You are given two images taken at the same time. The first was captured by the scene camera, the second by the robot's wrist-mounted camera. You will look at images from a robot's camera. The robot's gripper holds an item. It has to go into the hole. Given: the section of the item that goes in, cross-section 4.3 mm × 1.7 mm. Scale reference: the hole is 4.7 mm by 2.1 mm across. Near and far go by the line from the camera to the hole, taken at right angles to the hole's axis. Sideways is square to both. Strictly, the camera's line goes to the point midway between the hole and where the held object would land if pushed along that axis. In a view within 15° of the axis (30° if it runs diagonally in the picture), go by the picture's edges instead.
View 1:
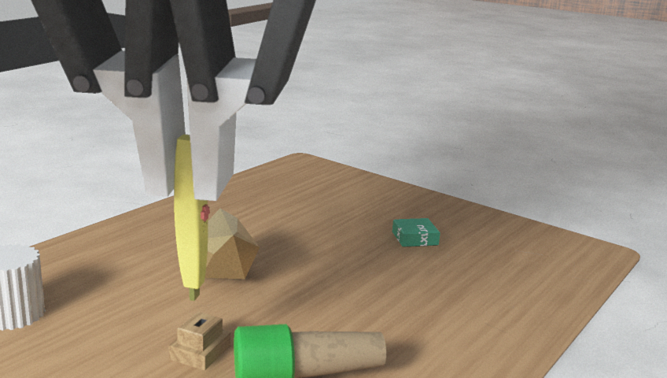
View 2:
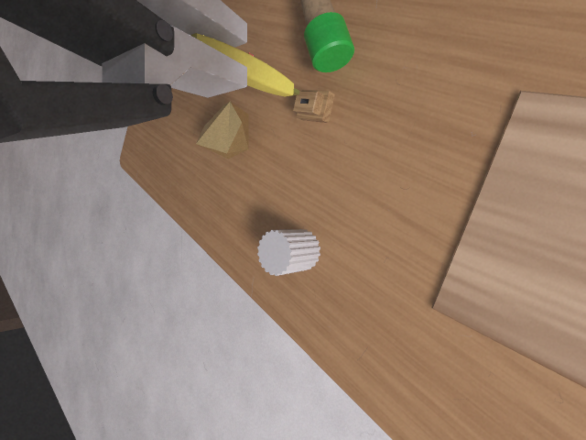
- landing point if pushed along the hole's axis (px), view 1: (195, 328)
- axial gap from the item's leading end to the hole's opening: 11.2 mm
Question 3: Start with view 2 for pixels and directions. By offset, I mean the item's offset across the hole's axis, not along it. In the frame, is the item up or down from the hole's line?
It's up from the line in the frame.
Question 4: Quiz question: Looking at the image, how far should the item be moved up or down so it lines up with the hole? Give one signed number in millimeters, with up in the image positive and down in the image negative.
-1.3 mm
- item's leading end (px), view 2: (295, 93)
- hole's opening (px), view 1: (200, 322)
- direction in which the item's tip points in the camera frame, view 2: [0.62, 0.00, 0.79]
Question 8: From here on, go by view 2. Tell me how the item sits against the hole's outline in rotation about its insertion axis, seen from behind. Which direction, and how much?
Counterclockwise, 9 degrees
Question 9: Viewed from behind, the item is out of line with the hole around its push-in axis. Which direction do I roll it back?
Clockwise
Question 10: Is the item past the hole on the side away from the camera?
No
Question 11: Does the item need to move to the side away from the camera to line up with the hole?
Yes
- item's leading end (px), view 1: (194, 297)
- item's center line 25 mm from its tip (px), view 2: (255, 73)
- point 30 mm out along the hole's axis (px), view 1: (199, 239)
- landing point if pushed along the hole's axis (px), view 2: (310, 100)
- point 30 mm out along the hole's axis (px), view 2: (259, 79)
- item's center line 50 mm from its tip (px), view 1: (188, 147)
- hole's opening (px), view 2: (304, 101)
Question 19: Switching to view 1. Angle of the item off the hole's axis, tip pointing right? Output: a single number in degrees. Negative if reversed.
1
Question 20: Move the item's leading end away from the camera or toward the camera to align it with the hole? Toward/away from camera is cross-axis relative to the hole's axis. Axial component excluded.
away
